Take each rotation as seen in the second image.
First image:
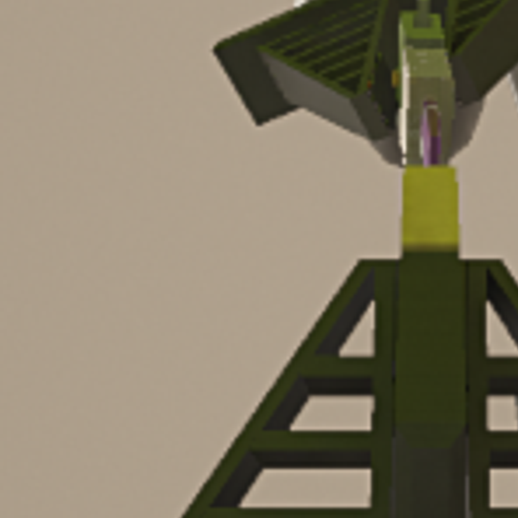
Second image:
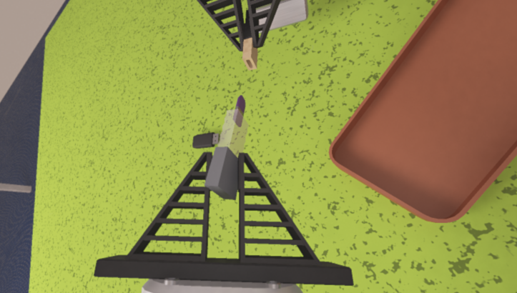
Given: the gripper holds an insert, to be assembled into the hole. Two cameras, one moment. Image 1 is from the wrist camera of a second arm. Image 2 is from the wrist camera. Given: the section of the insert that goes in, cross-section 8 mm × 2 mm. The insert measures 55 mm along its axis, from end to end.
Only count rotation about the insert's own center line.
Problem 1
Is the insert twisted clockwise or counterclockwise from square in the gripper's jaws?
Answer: Counterclockwise
